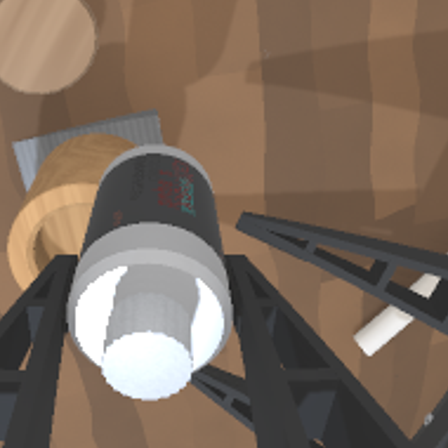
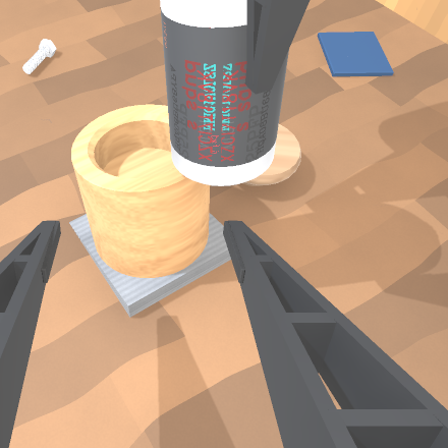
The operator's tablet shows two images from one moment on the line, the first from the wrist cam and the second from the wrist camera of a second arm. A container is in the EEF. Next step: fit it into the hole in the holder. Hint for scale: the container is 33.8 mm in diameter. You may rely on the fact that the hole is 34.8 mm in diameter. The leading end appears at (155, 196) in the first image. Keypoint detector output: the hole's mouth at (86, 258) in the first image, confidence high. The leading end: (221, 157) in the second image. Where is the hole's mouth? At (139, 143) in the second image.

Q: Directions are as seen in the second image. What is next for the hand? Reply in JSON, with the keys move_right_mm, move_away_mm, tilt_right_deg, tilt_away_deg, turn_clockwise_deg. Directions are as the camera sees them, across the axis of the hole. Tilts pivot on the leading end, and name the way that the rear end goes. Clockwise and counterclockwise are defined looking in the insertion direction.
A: {"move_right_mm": -28.4, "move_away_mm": 11.5, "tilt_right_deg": 1, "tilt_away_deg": -1, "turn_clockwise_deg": 0}
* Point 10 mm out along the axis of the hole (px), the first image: (83, 275)
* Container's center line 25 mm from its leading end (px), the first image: (153, 236)
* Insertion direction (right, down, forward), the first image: [0.02, -0.55, 0.84]
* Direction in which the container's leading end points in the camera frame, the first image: [0.04, -0.55, 0.83]
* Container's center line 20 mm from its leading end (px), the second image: (223, 104)
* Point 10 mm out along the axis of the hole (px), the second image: (137, 119)
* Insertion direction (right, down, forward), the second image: [0.11, 0.65, 0.75]
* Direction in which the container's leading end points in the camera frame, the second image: [0.12, 0.66, 0.74]
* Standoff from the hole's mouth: 0.5 mm
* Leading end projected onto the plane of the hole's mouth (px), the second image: (221, 158)
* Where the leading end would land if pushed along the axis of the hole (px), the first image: (155, 195)
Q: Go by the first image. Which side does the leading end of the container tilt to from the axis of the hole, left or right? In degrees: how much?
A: 1° right
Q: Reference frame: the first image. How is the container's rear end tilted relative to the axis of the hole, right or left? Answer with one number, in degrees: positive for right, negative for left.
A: -1
